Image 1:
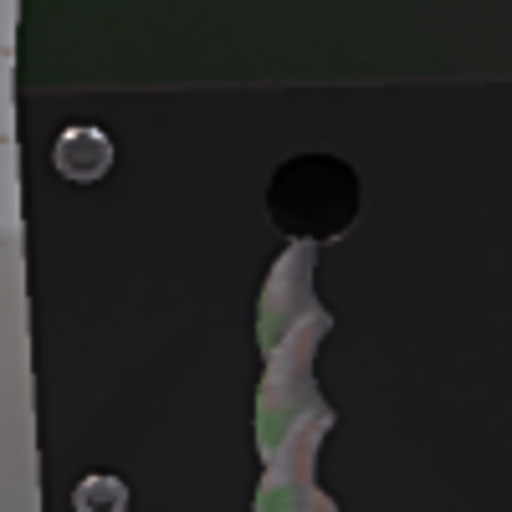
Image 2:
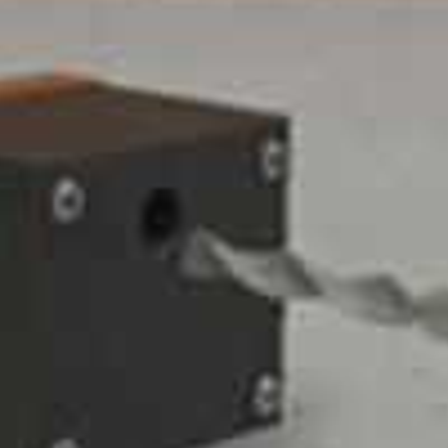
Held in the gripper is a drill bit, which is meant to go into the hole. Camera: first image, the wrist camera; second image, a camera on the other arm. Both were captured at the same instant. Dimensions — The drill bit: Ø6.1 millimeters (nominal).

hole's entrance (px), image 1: (314, 199)
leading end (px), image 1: (295, 268)
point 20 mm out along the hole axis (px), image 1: (332, 308)
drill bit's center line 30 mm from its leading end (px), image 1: (295, 453)
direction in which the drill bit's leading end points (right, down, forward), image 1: [0.00, -0.57, 0.82]
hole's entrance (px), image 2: (161, 218)
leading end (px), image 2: (193, 251)
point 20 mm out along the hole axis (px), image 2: (282, 244)
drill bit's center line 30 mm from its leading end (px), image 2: (374, 297)
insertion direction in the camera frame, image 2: [-0.70, -0.12, 0.70]
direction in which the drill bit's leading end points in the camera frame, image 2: [-0.66, -0.13, 0.74]
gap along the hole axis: 7 mm
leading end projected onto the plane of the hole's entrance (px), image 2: (150, 241)
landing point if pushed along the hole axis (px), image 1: (289, 231)

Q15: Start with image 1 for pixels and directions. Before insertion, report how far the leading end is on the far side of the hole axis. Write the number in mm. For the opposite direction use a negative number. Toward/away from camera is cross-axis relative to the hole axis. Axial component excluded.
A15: 3

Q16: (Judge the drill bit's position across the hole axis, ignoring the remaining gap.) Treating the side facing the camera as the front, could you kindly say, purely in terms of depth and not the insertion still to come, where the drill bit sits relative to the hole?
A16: Behind it
